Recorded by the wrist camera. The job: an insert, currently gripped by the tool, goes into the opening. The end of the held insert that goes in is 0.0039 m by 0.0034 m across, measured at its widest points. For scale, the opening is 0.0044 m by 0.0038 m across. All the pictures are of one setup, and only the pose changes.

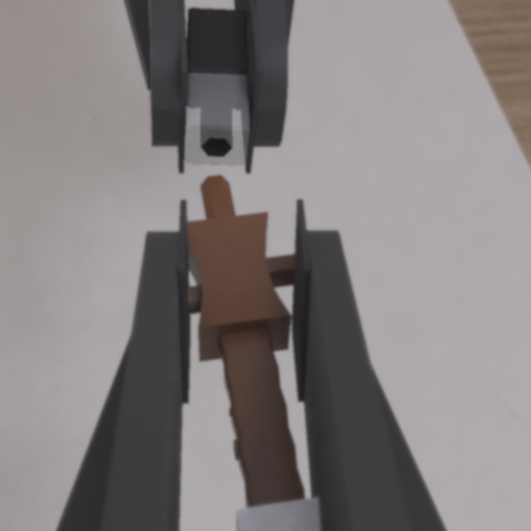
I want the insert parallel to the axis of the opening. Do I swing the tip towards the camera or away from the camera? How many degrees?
0.2° away

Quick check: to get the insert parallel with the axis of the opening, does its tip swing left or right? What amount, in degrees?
8.3° right

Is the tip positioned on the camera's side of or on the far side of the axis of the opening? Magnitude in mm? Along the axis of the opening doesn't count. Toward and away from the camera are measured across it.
1.1 mm to the far side

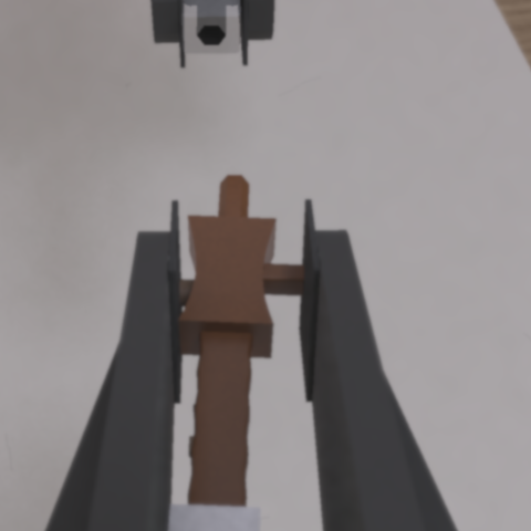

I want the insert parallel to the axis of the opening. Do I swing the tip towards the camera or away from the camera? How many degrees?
0.0°

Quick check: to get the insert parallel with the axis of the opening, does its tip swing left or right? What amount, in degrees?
3.3° left

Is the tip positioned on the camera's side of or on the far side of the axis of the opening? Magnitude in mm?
1.0 mm to the far side

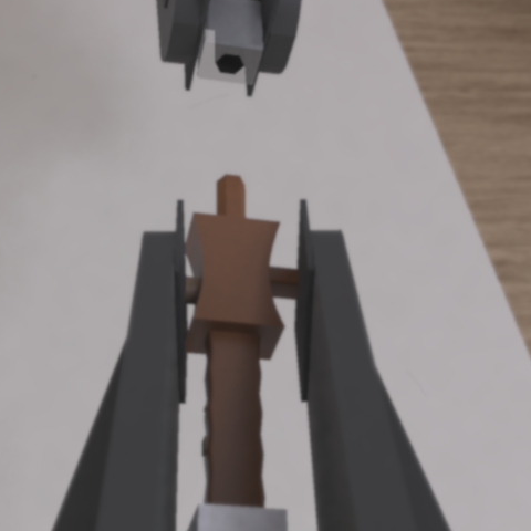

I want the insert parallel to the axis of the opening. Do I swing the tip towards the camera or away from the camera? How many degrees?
0.2° away

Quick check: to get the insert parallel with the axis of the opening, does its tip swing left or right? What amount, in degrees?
0.1° left

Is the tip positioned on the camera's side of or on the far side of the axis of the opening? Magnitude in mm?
0.0 mm

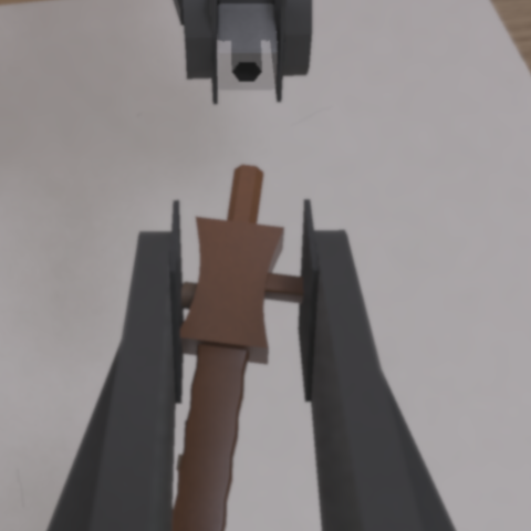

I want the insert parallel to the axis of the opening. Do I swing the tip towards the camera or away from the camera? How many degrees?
17.2° away

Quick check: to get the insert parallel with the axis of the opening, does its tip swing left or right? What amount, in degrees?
9.0° left

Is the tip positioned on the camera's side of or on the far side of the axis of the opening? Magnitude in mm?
1.8 mm to the camera's side

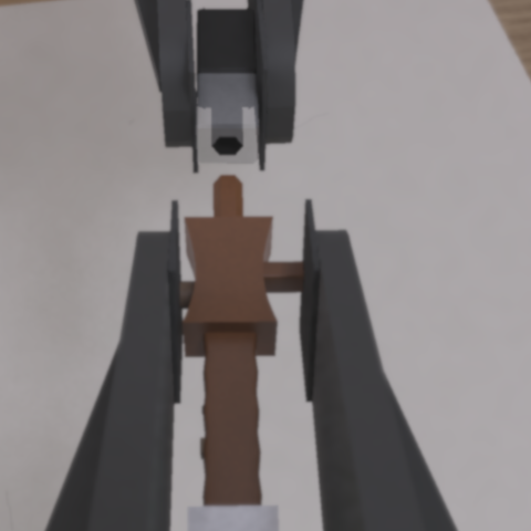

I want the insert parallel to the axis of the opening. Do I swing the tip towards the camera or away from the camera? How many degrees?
0.0°

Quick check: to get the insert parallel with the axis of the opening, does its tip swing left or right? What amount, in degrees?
0.0°

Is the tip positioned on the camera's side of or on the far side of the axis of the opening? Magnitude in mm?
0.0 mm

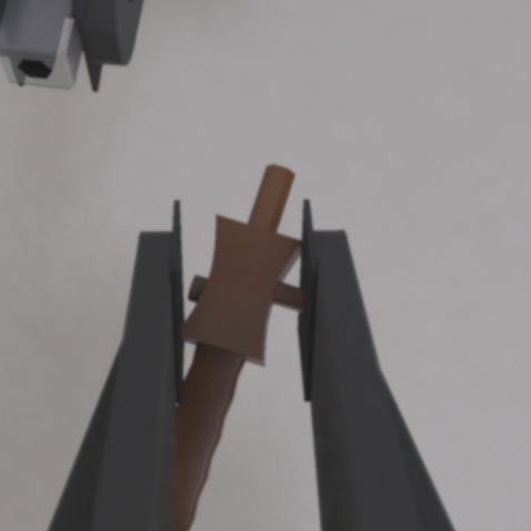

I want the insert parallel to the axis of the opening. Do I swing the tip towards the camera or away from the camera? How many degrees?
15.8° away

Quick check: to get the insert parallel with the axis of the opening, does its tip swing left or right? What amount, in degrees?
8.2° left

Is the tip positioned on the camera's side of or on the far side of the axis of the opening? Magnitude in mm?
7.0 mm to the far side

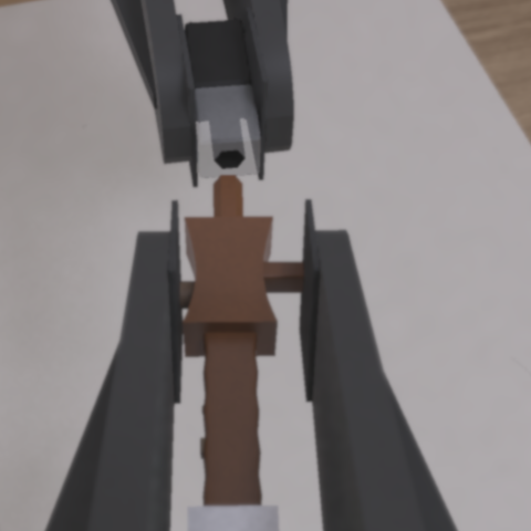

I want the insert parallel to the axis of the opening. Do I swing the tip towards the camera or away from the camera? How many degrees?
1.1° towards

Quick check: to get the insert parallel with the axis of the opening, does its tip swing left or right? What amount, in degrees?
5.2° left

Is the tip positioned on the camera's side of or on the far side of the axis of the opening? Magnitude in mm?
1.1 mm to the camera's side
